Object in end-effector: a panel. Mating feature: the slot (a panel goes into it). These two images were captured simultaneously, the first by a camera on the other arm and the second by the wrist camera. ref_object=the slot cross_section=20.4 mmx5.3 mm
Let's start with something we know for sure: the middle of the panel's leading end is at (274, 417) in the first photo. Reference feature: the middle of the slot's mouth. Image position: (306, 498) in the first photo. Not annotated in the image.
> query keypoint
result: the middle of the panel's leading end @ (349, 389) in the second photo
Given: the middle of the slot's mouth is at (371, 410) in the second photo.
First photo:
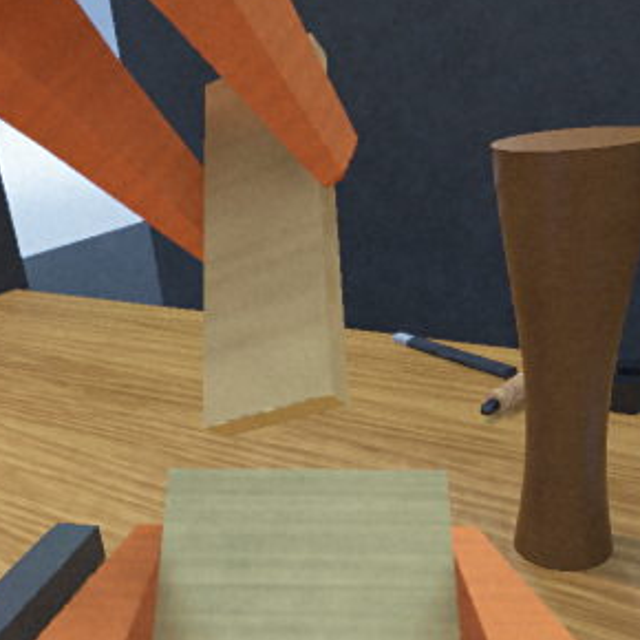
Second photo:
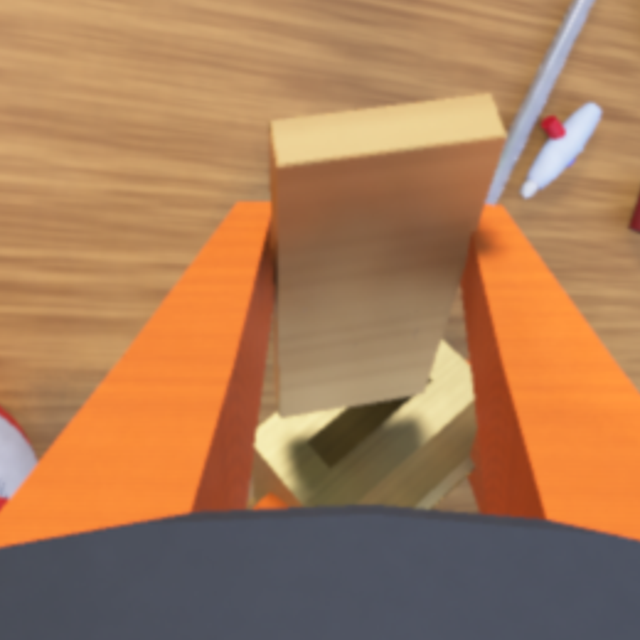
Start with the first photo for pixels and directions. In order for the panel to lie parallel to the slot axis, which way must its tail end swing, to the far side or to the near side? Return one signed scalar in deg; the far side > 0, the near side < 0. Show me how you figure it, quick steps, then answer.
Tip at (274, 417)
30 mm back along its center line: (268, 229)
If it were straight, that would be at (278, 241)
The difference has a component of 13.1 px to the near side
At about 4.49 px/mm, that's 13.1 / 4.49 = 2.9 mm
Its tail end leans asin(2.9 / 30) = 6° that way, so its tip points to the far side
Final answer: 6

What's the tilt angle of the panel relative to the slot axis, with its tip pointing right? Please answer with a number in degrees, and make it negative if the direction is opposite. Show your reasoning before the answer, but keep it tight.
Tip at (274, 417)
30 mm back along its center line: (268, 229)
If it were straight, that would be at (278, 241)
The difference has a component of 9.9 px left
At about 6.74 px/mm, that's 9.9 / 6.74 = 1.5 mm
Its tail end leans asin(1.5 / 30) = 3° that way, so its tip points right
Final answer: 3

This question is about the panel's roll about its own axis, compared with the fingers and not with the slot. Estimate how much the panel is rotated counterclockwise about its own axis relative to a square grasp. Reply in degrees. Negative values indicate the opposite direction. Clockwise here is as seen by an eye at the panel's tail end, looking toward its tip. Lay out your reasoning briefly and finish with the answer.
Across its tip, its midline runs from (213, 433) to (340, 400)
Square in the fingers, that would run from (223, 437) to (331, 394)
So it's rolled about 12° counterclockwise
Final answer: 12

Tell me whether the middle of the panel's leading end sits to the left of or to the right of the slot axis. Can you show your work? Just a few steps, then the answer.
Tip at (274, 417), slot at (306, 498)
Gap along the axis ≈ 11.7 mm
Pushed straight in, it lands at (272, 498)
Its miss has a component of 34.5 px left
Scale that way ≈ 7.93 px/mm
Offset = 34.5 / 7.93 = 4.4 mm
Final answer: left

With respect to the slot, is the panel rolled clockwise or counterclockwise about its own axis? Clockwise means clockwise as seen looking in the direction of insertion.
clockwise
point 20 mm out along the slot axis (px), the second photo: (377, 341)
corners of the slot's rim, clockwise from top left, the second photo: (305, 440), (408, 356), (432, 380), (329, 469)
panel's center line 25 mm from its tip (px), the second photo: (361, 309)
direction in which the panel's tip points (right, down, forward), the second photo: [-0.05, 0.63, 0.77]
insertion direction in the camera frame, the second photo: [-0.02, 0.71, 0.70]
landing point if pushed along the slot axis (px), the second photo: (347, 427)

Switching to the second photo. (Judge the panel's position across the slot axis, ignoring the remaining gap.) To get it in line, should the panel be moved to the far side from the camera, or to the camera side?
To the far side from the camera, 2.9 mm.
